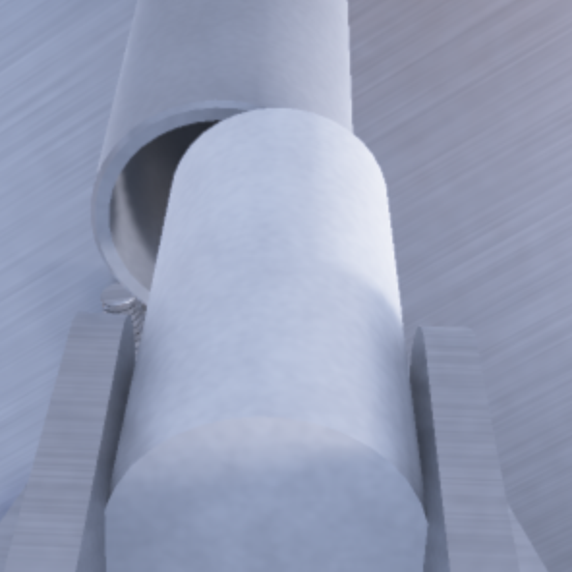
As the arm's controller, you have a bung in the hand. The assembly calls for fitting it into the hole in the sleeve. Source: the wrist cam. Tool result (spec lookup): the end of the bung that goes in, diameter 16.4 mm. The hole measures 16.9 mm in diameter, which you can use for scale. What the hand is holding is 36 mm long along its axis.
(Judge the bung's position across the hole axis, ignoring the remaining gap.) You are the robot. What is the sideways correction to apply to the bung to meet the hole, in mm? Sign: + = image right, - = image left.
-4.0 mm
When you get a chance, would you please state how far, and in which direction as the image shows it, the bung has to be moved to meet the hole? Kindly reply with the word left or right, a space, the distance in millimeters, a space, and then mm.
left 4.0 mm
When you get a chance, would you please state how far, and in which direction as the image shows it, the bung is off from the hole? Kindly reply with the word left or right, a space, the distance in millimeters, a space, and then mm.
right 4.0 mm
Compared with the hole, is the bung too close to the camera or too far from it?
Too close
